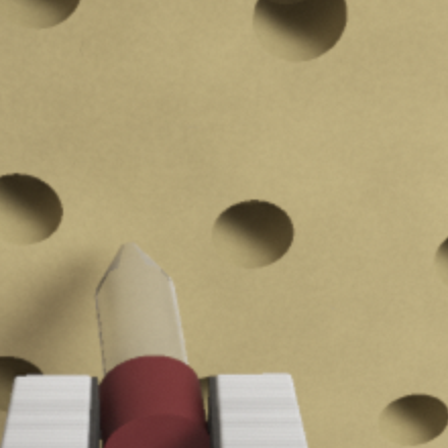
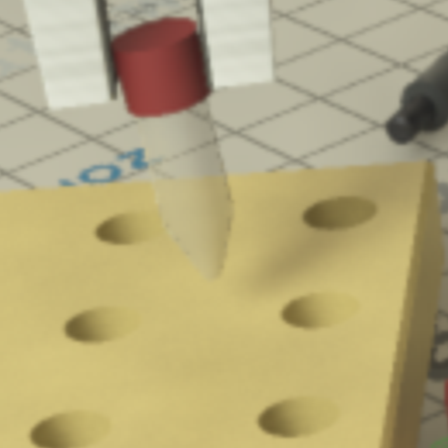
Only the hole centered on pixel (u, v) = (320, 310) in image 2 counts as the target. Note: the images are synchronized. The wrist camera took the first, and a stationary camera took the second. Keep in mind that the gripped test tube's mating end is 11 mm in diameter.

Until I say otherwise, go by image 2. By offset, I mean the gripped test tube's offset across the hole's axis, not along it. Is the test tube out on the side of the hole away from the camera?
Yes
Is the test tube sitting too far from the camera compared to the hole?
Yes
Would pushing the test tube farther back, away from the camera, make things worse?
Yes
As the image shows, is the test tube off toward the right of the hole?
No
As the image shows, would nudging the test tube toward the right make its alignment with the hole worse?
No
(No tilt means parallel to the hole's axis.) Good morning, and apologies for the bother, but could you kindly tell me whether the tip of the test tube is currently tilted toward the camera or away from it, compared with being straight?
Toward
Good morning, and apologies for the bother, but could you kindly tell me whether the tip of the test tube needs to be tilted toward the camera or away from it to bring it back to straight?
Away
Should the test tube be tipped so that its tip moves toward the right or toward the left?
Its tip should move toward the left.
